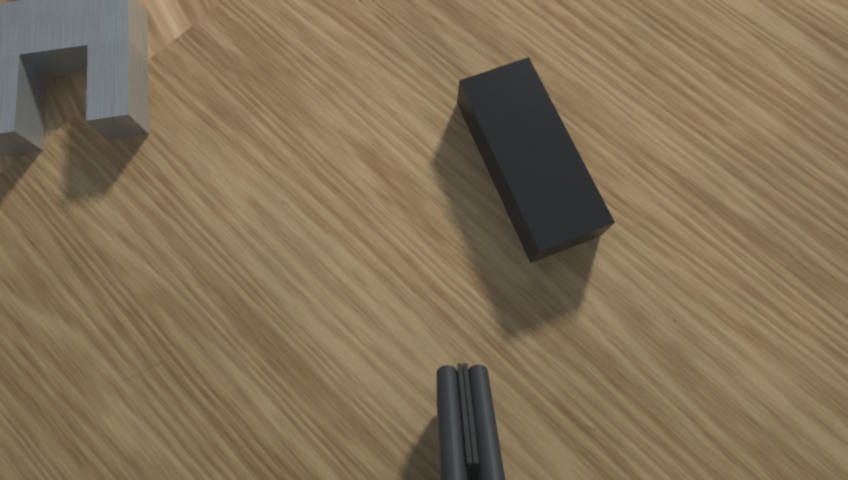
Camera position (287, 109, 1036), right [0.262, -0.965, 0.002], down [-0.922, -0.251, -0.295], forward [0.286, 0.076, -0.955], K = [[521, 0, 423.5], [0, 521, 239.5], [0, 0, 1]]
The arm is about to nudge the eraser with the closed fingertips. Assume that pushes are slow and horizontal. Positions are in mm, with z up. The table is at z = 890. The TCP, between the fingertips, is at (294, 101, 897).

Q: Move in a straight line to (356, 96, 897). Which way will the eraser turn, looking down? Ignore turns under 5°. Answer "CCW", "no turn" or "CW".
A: CCW

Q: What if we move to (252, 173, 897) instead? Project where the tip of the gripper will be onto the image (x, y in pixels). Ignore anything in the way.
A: (134, 474)
